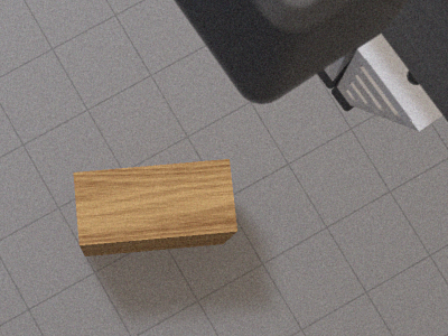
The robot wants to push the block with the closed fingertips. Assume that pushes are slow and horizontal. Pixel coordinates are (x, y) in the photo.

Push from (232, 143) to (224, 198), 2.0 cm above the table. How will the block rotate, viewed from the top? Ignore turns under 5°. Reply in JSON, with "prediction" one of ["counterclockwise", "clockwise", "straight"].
{"prediction": "clockwise"}
